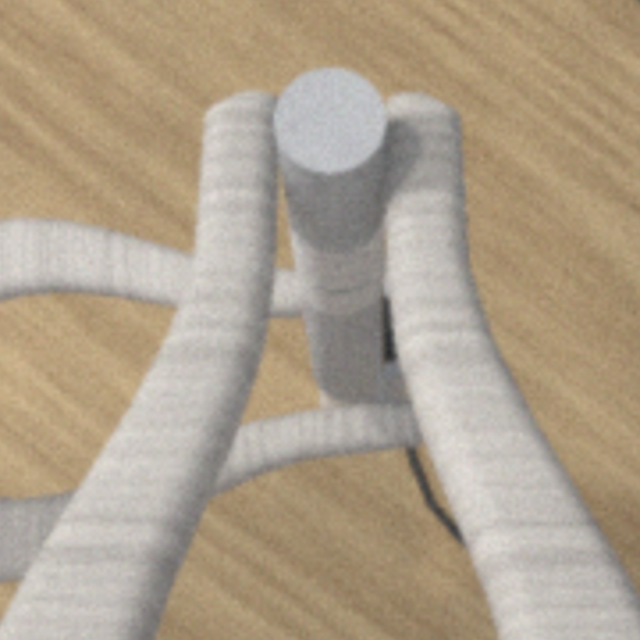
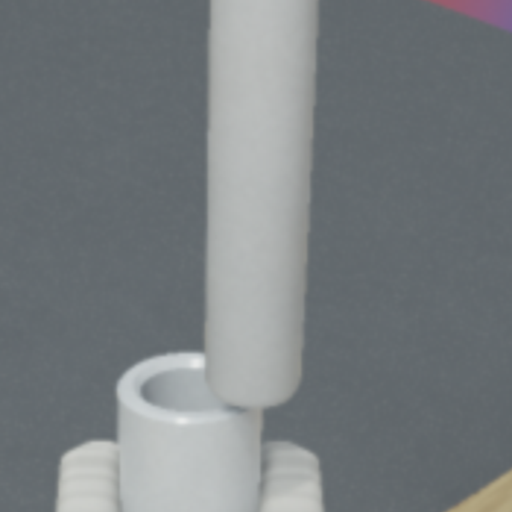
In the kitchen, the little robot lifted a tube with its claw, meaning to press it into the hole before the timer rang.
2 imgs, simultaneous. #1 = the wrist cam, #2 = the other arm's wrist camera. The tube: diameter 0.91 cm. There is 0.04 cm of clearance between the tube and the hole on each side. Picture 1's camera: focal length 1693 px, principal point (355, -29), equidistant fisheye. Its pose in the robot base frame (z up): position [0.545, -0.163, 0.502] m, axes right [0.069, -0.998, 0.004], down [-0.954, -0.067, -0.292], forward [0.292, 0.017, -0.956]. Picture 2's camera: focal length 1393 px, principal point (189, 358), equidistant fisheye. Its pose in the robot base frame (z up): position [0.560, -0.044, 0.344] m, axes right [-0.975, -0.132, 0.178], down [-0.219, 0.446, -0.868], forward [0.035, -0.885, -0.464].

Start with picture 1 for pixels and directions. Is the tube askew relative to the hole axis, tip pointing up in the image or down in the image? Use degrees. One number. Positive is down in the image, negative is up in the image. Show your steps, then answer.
Tip at (348, 369)
50 mm back along its center line: (339, 256)
If it were straight, that would be at (354, 251)
The difference has a component of 5.1 px down in the image
At about 9.36 px/mm, that's 5.1 / 9.36 = 0.5 mm
Its back end leans asin(0.5 / 50) = 1° that way, so its tip points up in the image
Answer: -1

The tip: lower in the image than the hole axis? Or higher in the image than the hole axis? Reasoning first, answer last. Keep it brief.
Tip at (348, 369), hole at (373, 327)
Gap along the axis ≈ 1.8 mm
Pushed straight in, it lands at (347, 372)
Its miss has a component of 45.6 px down in the image
Scale that way ≈ 7.36 px/mm
Offset = 45.6 / 7.36 = 6.2 mm
Answer: Lower

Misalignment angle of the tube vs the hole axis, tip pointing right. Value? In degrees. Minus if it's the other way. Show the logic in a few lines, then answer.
Tip at (348, 369)
50 mm back along its center line: (339, 256)
If it were straight, that would be at (354, 251)
The difference has a component of 14.2 px left
At about 9.82 px/mm, that's 14.2 / 9.82 = 1.4 mm
Its back end leans asin(1.4 / 50) = 2° that way, so its tip points right
Answer: +2
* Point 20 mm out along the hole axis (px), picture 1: (378, 283)
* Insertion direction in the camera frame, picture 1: [-0.02, 0.46, 0.89]
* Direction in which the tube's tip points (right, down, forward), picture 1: [0.01, 0.45, 0.89]
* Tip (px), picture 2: (252, 386)
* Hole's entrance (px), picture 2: (189, 384)
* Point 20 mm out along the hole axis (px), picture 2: (189, 191)
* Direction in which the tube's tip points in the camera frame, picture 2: [-0.01, 0.88, 0.48]
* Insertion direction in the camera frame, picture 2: [0.00, 0.89, 0.45]
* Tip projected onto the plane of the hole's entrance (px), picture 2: (251, 402)

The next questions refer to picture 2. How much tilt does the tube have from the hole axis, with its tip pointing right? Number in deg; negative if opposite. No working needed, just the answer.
-1
